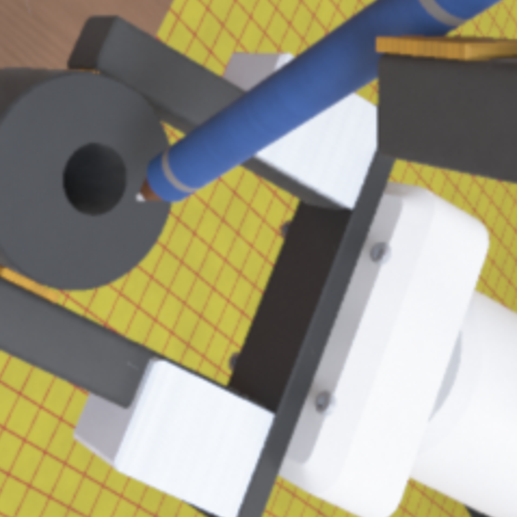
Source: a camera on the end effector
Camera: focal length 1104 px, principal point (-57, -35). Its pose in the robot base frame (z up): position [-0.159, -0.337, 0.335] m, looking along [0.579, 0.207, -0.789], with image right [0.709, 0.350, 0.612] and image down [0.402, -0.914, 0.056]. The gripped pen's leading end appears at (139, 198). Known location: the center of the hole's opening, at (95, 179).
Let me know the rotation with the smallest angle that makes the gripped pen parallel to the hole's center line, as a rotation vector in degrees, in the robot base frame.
[24, 8, 8]

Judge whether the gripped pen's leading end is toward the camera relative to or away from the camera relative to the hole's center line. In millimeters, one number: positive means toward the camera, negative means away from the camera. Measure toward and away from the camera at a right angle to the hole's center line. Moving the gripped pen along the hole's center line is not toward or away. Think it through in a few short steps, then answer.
Leading end at (139, 198), hole at (95, 179)
Gap along the axis ≈ 15.1 mm
Pushed straight in, it lands at (98, 187)
Its miss has a component of 5.6 px away from the camera
Scale that way ≈ 4.58 px/mm
Offset = 5.6 / 4.58 = 1.2 mm
So: -1.2

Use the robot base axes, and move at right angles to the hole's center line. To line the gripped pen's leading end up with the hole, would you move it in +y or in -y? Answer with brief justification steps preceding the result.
Move down in the image ≈ -1.3 mm, along [0.12, -0.99, 0.02]
Move away from the camera ≈ -1.2 mm, along [0.94, 0.12, 0.32]
y: -1.3 × -0.99 + -1.2 × 0.12 = 1.1 mm
So: +y

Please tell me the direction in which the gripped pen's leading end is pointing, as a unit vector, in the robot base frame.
[0.41, -0.41, -0.81]

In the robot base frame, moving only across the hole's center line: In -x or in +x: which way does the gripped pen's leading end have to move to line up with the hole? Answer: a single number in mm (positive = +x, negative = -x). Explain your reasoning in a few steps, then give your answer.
Move down in the image ≈ -1.3 mm, along [0.12, -0.99, 0.02]
Move away from the camera ≈ -1.2 mm, along [0.94, 0.12, 0.32]
x: -1.3 × 0.12 + -1.2 × 0.94 = -1.3 mm
So: -1.3

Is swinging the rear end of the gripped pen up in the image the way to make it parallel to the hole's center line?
No

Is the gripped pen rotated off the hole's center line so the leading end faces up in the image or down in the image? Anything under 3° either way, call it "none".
Down
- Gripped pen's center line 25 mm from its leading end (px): (214, 147)
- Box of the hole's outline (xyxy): [62, 142, 126, 215]
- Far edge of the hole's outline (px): (125, 187)
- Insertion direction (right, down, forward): [-0.35, 0.06, 0.93]
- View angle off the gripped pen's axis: 36°
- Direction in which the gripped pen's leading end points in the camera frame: [-0.35, 0.49, 0.80]
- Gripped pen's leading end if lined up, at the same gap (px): (135, 189)
